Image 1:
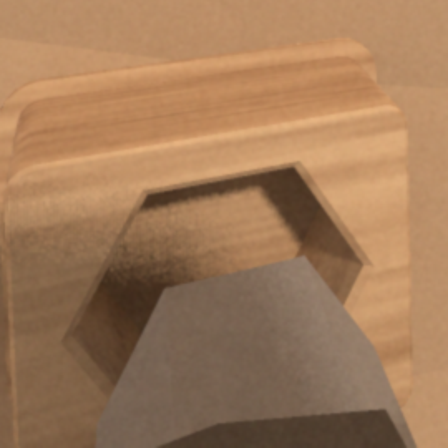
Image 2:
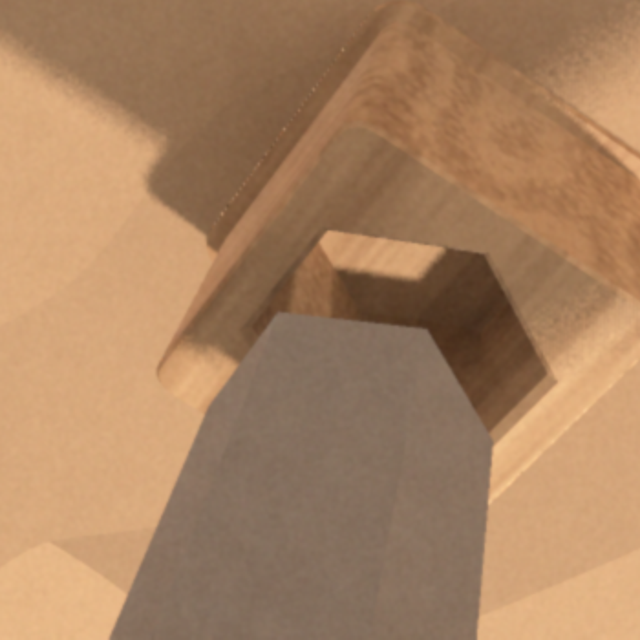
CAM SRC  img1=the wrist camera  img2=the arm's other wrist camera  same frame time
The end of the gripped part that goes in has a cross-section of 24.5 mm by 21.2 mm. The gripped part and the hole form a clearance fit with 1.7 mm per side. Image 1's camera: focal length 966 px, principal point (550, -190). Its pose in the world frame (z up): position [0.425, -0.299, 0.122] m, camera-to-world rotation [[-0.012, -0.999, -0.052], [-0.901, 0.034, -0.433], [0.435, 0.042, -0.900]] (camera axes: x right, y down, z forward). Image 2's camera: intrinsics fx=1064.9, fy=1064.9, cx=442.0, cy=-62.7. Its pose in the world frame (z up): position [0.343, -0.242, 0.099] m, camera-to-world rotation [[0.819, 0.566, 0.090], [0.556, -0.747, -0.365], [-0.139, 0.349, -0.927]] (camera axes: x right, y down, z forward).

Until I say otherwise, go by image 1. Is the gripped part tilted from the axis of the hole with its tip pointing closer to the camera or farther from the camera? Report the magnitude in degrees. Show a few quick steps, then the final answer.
Tip at (241, 377)
10 mm back along its center line: (254, 445)
If it were straight, that would be at (259, 445)
The difference has a component of 1.8 px closer to the camera
At about 10.89 px/mm, that's 1.8 / 10.89 = 0.2 mm
Its back end leans asin(0.2 / 10) = 1° that way, so its tip points farther from the camera
Answer: farther, 1 degree
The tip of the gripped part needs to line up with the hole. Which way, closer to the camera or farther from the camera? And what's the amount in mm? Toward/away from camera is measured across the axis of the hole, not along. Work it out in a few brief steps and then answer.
Image 1: tip at (241, 377), hole at (227, 301)
Image 2: tip at (351, 415), hole at (395, 356)
Let g be the gap along the axis, d the offset away from image 1's camera, and s the offset to the right in image 1
s ≈ -0.5 mm
In image 1 it looks 6.6 mm out along the axis: 0.48 g + 0.87 d = 6.6
In image 2 it looks 5.5 mm out along the axis: 0.69 g - 0.13 d + 0.72 s = 5.5
Solving: g = 9.0 mm, d = 2.6 mm
Answer: closer, 2.6 mm
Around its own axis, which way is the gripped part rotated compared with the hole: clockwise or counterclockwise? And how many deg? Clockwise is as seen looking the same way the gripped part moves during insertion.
counterclockwise, 1 degree
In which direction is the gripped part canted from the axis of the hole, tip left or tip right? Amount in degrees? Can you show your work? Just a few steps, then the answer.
Tip at (241, 377)
10 mm back along its center line: (254, 445)
If it were straight, that would be at (259, 445)
The difference has a component of 4.9 px left
At about 13.44 px/mm, that's 4.9 / 13.44 = 0.4 mm
Its back end leans asin(0.4 / 10) = 2° that way, so its tip points right
Answer: right, 2 degrees
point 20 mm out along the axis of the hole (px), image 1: (260, 422)
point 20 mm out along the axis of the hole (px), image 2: (348, 543)
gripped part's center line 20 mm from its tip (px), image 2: (295, 635)
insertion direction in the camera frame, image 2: [0.14, -0.35, 0.93]
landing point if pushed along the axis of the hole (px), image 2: (372, 341)
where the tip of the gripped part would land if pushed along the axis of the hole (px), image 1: (228, 326)
